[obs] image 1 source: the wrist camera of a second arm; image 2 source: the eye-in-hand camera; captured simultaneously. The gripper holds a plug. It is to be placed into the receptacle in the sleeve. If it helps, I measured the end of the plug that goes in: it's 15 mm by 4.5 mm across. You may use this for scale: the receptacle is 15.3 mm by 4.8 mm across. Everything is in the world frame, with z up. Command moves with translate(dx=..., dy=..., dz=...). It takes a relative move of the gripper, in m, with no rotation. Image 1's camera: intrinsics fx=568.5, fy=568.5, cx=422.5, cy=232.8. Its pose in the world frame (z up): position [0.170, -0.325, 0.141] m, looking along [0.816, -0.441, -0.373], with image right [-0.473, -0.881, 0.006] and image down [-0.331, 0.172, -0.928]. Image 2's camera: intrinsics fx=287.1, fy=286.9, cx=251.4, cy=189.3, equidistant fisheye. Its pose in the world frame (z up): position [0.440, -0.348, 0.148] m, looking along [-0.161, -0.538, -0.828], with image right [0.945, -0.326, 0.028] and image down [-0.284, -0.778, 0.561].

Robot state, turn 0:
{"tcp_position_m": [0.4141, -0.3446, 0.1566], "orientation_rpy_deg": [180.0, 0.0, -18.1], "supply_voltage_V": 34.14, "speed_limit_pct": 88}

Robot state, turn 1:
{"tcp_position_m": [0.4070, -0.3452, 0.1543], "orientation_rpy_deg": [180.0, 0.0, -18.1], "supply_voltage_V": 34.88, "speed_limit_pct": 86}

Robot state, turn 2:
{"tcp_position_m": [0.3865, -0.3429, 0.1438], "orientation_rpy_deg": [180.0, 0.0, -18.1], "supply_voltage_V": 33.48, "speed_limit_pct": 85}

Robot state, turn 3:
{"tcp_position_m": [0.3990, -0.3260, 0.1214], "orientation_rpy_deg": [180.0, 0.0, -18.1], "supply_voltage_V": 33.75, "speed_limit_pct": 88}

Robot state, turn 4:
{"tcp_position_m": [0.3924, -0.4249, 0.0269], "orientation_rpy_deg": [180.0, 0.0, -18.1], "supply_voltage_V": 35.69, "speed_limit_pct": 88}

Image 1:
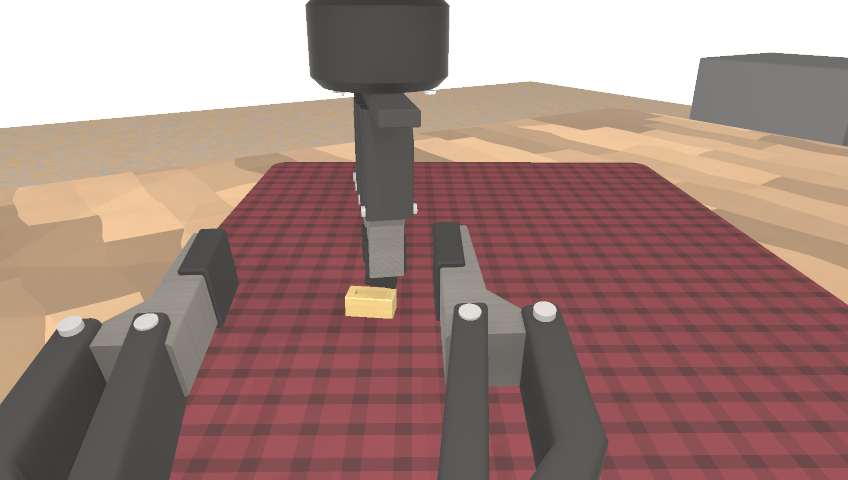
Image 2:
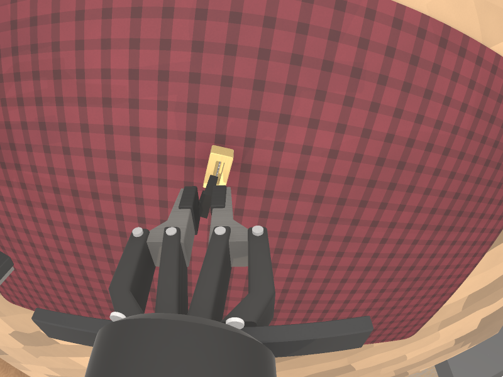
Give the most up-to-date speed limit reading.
88%
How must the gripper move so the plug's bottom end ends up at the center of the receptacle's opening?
translate(dx=0.0044, dy=0.0034, dz=-0.0055)
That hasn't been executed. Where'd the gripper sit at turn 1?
[0.4070, -0.3452, 0.1543]
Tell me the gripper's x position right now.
0.3924
